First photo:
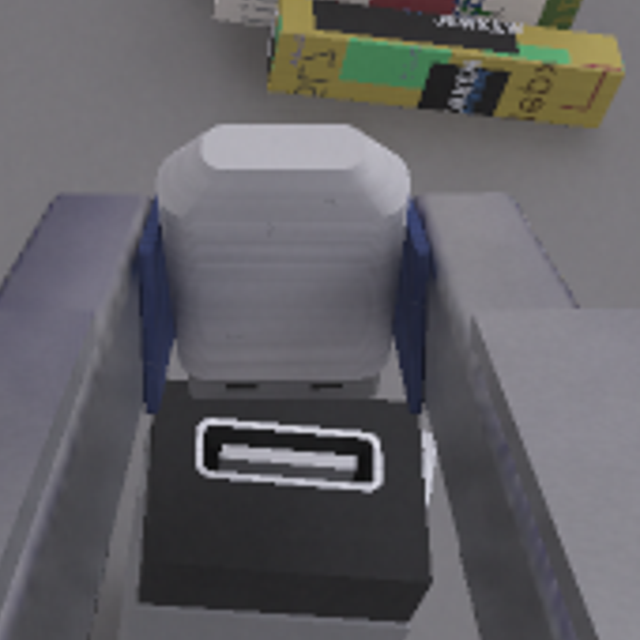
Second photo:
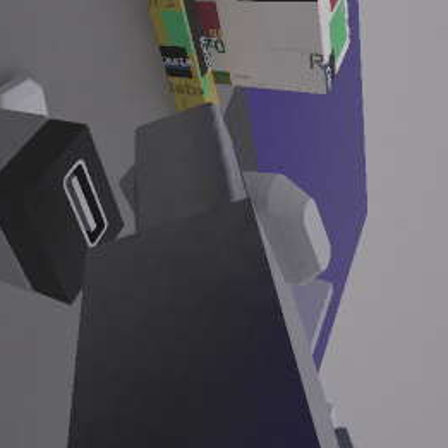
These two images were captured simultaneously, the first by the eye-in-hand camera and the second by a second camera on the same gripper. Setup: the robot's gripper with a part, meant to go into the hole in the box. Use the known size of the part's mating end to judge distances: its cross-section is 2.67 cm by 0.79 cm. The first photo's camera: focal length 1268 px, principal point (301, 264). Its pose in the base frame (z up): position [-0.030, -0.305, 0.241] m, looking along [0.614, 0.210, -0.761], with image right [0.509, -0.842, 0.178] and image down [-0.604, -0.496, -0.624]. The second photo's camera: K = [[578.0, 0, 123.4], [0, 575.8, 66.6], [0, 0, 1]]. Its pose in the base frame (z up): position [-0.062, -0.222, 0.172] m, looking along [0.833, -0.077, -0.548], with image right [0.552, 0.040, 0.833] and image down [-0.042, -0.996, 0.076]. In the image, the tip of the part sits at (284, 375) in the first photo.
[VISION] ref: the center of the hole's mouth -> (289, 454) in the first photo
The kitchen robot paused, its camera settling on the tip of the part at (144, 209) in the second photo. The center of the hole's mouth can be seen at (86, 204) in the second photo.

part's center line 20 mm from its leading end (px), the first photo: (283, 293)
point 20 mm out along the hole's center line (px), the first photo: (313, 383)
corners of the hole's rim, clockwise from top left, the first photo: (204, 423), (373, 439), (375, 485), (202, 470)
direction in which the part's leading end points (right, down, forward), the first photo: [-0.01, 0.61, 0.80]
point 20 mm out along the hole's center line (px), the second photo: (143, 219)
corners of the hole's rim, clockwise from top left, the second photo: (80, 161), (105, 226), (91, 246), (64, 181)
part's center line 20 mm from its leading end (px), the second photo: (207, 218)
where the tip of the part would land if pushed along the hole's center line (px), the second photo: (81, 194)
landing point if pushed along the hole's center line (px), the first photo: (260, 452)
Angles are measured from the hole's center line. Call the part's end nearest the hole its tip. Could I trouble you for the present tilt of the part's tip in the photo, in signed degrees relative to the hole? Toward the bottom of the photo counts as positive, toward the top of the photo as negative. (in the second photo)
+4.2°
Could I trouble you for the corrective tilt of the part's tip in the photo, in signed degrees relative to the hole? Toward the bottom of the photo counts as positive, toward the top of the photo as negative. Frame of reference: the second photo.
-4.2°
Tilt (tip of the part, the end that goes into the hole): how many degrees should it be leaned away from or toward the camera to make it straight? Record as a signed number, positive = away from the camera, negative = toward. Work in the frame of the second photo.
-8.9°
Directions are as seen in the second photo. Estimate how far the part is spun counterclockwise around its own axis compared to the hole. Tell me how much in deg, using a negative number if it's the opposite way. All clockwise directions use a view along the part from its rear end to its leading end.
0.4
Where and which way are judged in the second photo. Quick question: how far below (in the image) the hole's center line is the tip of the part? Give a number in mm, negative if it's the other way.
-3
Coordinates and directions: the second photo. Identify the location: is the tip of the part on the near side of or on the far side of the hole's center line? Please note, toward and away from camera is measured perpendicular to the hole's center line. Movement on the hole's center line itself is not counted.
near side
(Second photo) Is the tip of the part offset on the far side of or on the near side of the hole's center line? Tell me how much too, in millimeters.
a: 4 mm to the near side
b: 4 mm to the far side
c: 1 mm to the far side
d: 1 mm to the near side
a
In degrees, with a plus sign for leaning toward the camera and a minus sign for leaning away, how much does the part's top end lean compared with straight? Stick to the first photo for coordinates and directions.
+4.4°
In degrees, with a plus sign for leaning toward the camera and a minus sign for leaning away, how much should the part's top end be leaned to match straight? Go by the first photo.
-4.4°
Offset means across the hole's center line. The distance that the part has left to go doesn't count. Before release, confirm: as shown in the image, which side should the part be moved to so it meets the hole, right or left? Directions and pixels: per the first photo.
Right
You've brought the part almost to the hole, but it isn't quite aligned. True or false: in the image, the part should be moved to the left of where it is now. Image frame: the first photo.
False
